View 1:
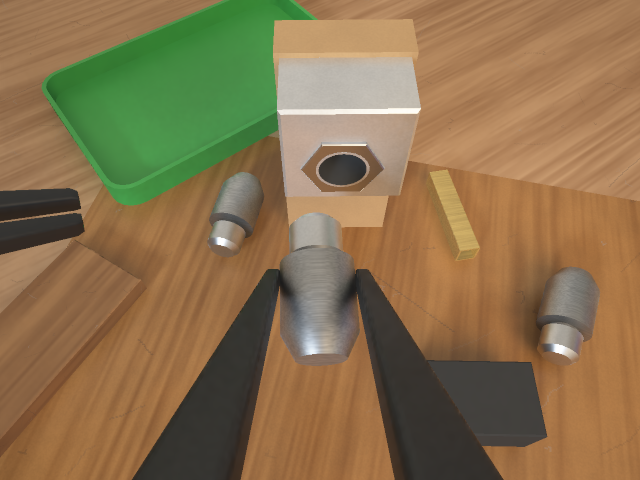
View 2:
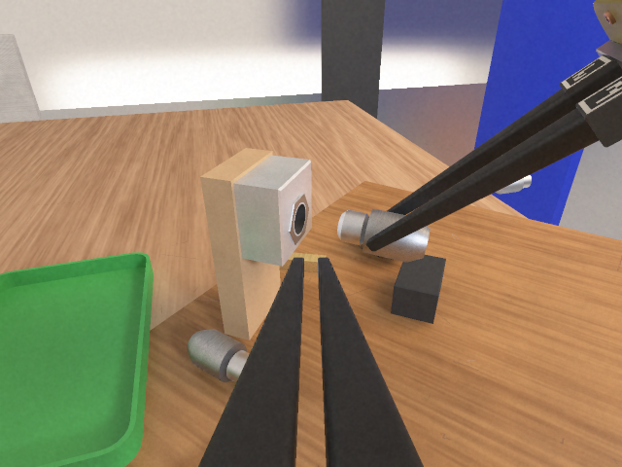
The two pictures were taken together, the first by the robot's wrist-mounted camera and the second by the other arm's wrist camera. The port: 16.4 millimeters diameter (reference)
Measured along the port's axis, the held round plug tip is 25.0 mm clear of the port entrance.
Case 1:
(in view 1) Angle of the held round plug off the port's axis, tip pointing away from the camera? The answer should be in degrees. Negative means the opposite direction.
-5
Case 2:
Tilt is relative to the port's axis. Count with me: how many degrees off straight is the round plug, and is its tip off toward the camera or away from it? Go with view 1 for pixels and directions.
5 degrees, toward the camera.
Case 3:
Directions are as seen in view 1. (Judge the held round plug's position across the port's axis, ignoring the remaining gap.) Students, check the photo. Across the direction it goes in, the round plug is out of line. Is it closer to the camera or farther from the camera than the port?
Closer
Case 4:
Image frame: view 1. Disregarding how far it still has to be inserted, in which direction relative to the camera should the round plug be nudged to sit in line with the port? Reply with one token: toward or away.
away
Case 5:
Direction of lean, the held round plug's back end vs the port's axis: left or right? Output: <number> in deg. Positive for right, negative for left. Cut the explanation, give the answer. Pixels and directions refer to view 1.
2
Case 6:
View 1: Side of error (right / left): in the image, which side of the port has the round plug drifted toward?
Left
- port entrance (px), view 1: (342, 170)
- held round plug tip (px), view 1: (315, 221)
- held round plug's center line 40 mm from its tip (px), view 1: (321, 354)
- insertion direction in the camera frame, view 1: [-0.01, -0.85, 0.52]
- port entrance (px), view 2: (300, 219)
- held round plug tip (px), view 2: (340, 224)
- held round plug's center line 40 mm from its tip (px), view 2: (423, 242)
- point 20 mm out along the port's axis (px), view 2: (336, 225)
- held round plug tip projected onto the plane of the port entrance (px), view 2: (292, 216)
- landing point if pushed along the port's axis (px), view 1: (314, 158)
